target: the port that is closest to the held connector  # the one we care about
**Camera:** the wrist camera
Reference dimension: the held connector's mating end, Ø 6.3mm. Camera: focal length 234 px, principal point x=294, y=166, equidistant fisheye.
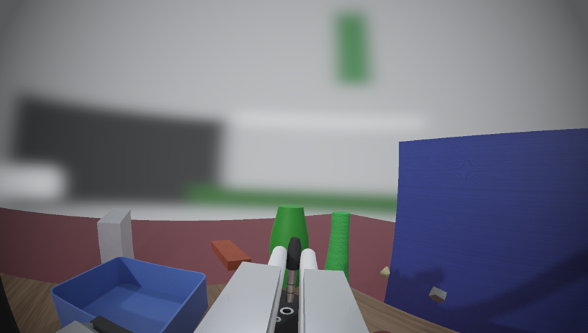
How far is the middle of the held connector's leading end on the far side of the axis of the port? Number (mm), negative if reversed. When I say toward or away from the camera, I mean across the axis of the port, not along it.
1.4

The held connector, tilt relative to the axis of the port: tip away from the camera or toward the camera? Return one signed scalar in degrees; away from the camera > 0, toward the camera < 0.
0

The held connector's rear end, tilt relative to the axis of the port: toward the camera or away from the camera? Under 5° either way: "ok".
ok

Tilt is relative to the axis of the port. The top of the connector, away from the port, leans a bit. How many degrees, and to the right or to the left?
3° to the right

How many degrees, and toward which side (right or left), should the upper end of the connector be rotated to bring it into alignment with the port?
3° to the left
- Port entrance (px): x=286, y=310
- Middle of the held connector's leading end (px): x=289, y=301
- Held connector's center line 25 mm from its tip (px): x=292, y=273

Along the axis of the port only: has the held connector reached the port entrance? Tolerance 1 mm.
No
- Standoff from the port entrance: 8.4 mm
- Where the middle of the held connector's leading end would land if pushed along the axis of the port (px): x=288, y=310
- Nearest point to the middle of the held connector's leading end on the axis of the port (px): x=287, y=302
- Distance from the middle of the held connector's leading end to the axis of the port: 2.1 mm
